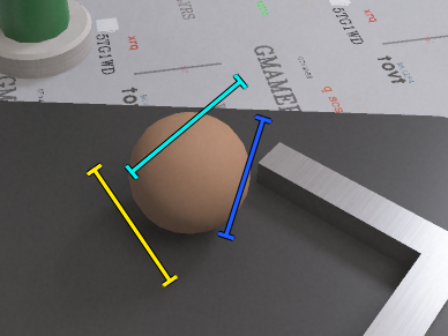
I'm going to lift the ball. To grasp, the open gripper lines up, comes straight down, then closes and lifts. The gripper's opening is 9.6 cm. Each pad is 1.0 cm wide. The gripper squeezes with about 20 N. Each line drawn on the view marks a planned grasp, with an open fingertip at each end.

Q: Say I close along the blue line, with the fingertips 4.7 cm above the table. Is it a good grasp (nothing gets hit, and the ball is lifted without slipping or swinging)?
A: No.
